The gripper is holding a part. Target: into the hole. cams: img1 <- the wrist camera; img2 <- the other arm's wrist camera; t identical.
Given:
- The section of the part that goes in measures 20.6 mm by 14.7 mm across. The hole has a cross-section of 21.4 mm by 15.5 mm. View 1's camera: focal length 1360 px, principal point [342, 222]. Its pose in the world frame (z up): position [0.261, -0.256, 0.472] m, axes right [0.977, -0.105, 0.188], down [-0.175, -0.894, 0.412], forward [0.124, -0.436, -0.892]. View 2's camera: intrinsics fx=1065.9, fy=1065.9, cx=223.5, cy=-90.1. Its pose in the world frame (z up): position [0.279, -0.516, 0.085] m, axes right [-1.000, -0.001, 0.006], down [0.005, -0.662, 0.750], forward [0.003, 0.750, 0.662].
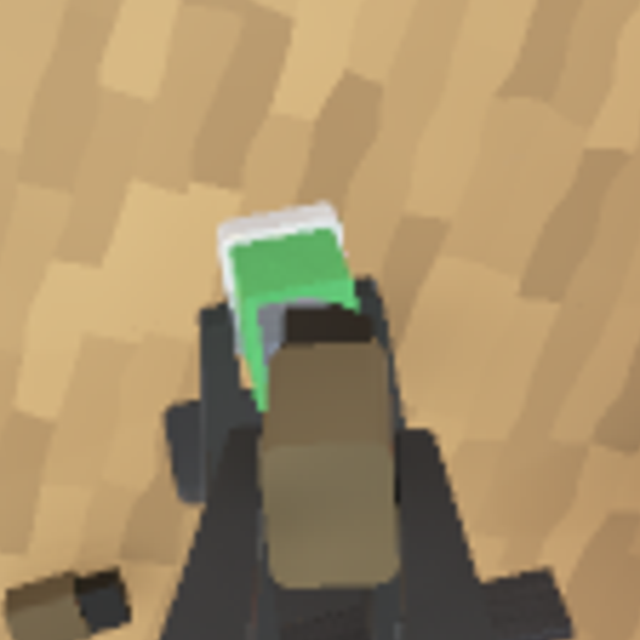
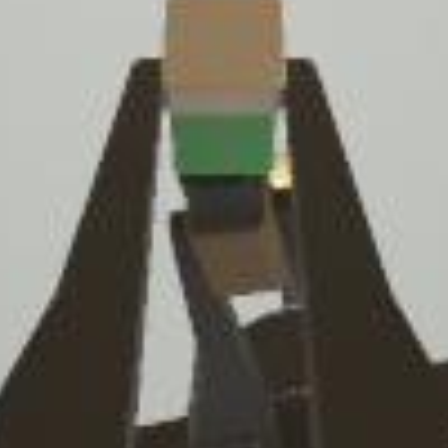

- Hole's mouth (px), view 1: [304, 346]
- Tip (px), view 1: [333, 357]
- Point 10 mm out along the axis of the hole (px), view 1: [315, 380]
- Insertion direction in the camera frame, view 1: [-0.20, -0.52, 0.83]
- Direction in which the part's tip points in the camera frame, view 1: [0.00, -0.41, 0.91]
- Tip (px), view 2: [209, 146]
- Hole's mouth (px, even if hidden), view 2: [223, 124]
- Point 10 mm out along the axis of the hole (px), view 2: [223, 158]
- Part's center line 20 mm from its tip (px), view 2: [227, 195]
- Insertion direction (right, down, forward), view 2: [0.00, -0.83, -0.56]
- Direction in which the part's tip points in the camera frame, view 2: [-0.19, -0.71, -0.67]
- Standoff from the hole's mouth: 14 mm
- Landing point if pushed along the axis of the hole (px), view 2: [209, 99]
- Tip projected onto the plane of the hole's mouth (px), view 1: [317, 310]
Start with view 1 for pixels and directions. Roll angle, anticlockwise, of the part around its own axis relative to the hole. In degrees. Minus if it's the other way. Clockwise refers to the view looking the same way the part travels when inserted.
-2
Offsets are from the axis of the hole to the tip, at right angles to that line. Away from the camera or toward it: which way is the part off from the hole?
toward
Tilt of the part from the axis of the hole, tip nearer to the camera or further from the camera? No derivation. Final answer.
Further
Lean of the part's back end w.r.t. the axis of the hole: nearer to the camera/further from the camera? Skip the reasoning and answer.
Nearer
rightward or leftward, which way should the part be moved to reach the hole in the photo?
leftward
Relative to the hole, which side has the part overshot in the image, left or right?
Right
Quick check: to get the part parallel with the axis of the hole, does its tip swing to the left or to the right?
Left
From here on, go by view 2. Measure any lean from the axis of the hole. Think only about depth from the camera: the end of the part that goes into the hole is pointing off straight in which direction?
Toward the camera
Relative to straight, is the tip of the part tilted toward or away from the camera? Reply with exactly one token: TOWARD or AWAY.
TOWARD
